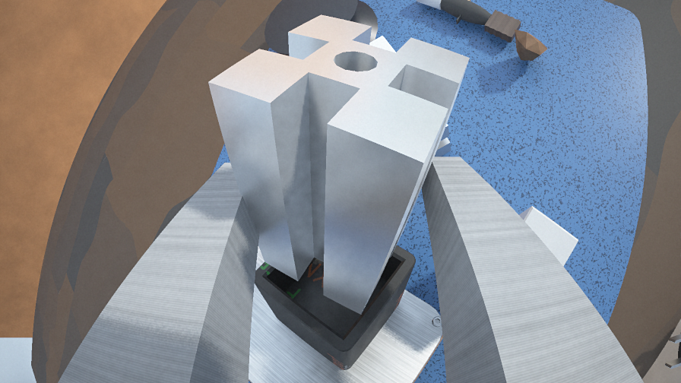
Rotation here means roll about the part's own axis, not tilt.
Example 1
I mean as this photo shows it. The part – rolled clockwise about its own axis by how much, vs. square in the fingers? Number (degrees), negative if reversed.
29
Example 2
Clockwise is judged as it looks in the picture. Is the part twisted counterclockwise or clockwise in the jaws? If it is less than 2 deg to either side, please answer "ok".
Clockwise
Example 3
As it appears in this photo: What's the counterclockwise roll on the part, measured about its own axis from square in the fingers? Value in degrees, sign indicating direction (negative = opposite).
-29
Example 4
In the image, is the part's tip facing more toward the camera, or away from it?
Away
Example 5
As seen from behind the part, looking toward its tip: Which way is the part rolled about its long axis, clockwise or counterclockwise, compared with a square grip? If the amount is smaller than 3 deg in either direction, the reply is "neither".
Clockwise
